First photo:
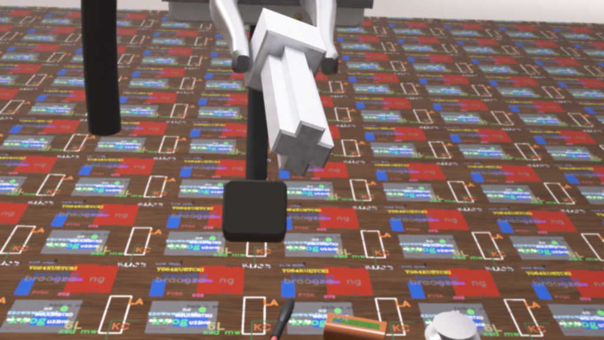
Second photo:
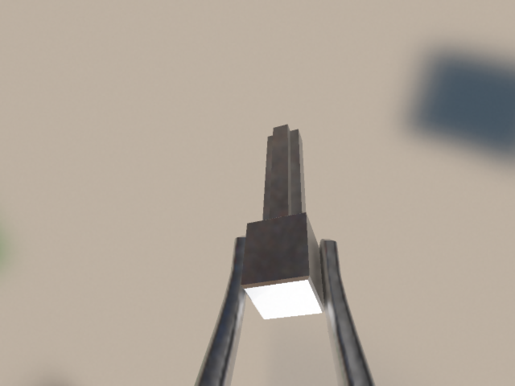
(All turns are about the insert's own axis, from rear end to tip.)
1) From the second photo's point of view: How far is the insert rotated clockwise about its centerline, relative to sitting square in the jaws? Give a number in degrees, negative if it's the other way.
-18
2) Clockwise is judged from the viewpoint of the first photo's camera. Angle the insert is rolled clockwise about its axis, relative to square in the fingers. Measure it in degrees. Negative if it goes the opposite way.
18
